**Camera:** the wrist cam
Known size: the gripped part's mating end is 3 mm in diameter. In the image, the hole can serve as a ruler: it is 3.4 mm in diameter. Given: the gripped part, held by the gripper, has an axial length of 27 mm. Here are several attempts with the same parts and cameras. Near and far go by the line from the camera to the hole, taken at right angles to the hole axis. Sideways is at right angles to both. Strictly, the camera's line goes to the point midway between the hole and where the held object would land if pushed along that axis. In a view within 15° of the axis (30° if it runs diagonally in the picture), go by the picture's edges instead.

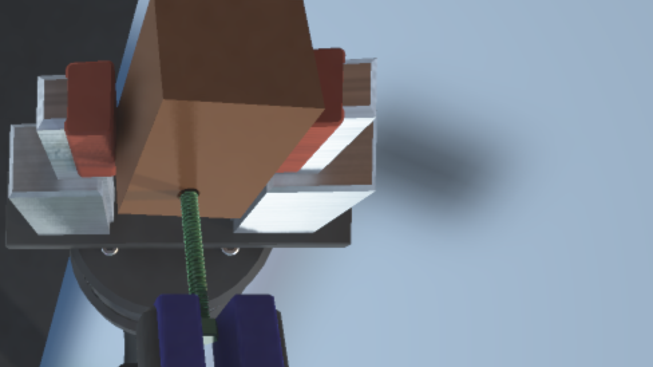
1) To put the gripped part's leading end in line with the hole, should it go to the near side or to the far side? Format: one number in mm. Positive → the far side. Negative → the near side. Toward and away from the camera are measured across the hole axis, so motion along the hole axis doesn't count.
0
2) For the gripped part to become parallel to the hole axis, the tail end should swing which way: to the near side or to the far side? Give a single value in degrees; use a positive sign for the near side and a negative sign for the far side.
0
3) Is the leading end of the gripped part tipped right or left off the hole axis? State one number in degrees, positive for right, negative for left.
0
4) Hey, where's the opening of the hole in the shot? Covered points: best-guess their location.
[188, 194]
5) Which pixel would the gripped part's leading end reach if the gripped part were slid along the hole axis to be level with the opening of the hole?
[188, 194]

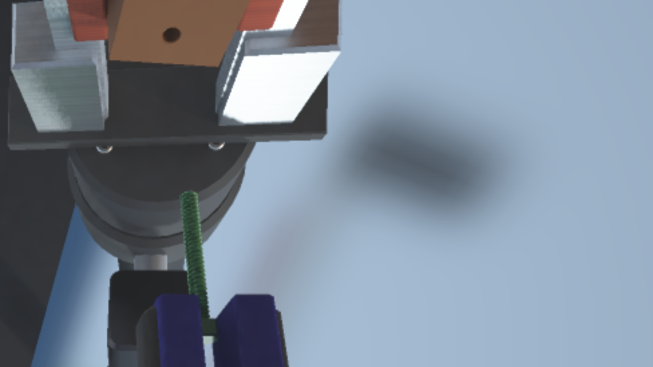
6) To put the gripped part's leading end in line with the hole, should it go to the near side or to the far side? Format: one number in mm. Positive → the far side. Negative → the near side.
1
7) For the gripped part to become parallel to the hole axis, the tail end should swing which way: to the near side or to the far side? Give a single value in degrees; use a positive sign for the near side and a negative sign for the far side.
0
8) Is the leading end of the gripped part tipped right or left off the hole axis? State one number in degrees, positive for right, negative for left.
0
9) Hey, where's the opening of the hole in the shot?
[171, 35]
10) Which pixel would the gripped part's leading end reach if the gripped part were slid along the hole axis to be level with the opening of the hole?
[172, 31]

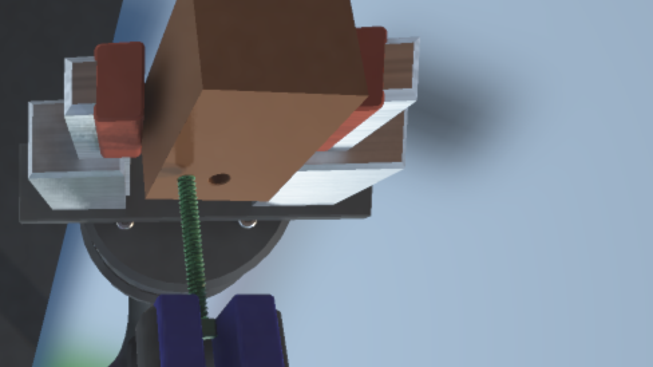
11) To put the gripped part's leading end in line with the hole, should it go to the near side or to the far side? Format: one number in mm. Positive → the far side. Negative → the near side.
5
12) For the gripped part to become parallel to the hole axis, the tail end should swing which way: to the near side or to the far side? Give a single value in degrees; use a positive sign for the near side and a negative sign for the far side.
10
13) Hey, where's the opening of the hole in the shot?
[219, 179]
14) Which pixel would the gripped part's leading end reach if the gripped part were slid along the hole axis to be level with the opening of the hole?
[185, 171]

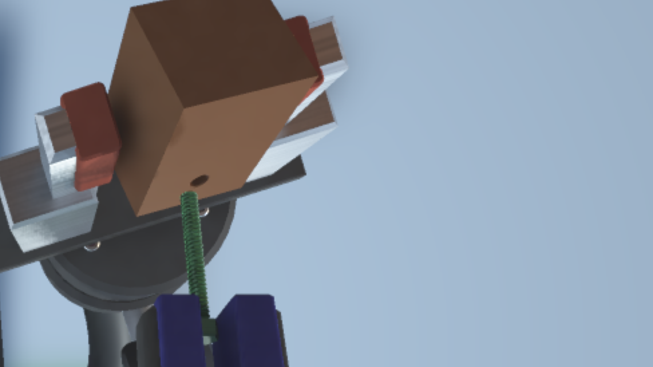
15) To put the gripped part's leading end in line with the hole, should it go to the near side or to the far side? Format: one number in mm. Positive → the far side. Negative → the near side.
7
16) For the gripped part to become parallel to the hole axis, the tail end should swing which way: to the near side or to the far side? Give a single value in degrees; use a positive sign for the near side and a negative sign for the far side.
-10
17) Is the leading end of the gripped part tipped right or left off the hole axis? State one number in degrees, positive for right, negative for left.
17
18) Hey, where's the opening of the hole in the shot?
[199, 181]
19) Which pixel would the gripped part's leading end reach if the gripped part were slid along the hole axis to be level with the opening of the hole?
[178, 174]

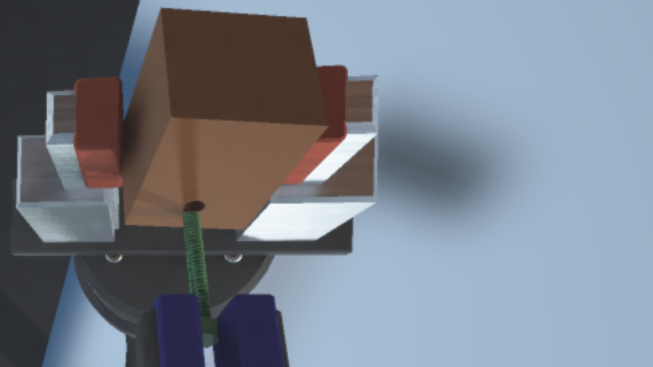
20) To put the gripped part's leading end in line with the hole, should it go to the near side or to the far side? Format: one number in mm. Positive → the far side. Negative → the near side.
-2
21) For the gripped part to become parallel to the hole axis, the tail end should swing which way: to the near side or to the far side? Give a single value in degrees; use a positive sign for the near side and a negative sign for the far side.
-13
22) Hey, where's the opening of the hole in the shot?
[194, 207]
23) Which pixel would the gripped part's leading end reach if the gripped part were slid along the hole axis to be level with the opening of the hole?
[190, 213]

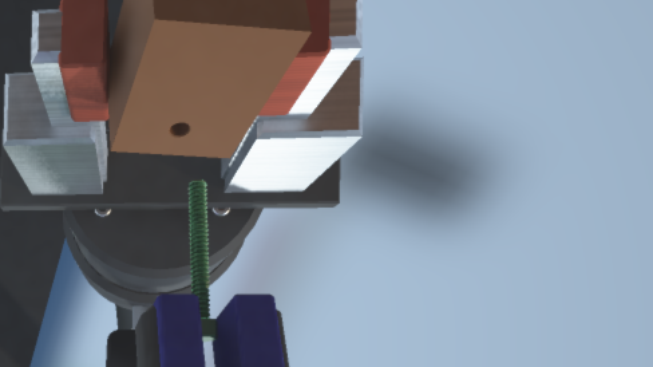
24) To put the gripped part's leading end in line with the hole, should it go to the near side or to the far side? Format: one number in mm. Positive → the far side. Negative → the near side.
1
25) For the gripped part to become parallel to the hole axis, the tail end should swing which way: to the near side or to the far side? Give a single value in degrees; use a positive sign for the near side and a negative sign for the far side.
8
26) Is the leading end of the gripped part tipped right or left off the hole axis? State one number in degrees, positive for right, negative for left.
4
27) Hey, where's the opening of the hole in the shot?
[179, 130]
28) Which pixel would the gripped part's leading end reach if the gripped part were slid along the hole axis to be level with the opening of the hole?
[190, 124]

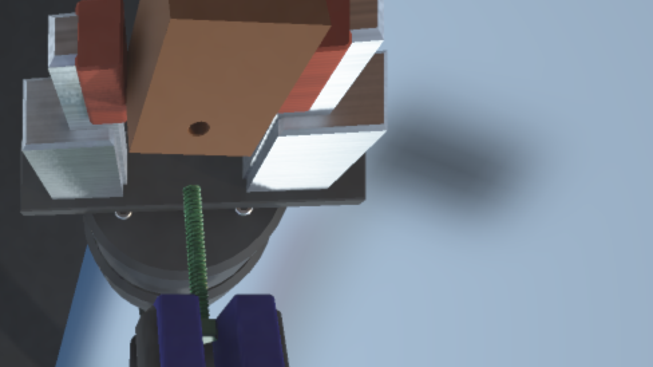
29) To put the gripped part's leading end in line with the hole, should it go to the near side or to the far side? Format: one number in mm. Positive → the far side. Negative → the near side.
0
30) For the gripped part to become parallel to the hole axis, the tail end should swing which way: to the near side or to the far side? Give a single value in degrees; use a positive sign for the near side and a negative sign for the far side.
5
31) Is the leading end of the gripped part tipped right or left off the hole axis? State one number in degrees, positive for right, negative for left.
2
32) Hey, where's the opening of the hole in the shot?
[198, 129]
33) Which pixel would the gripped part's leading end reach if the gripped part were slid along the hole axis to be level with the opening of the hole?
[185, 132]

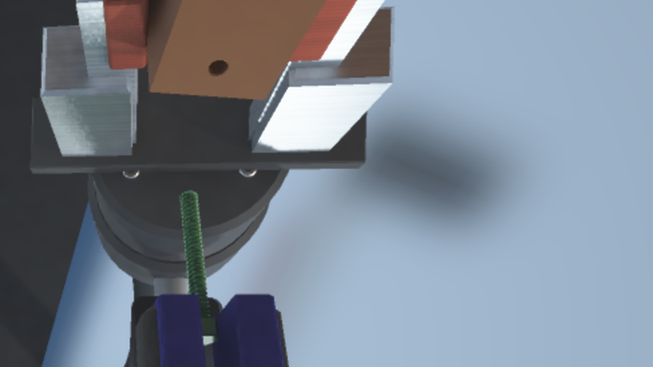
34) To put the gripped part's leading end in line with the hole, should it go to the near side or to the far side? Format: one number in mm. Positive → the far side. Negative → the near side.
0
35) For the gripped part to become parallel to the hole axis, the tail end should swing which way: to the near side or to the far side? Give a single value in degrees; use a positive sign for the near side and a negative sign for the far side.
1
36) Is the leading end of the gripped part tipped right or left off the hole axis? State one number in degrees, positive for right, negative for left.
-1
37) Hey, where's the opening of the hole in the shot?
[217, 68]
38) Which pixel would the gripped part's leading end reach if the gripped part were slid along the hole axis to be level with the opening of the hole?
[178, 78]
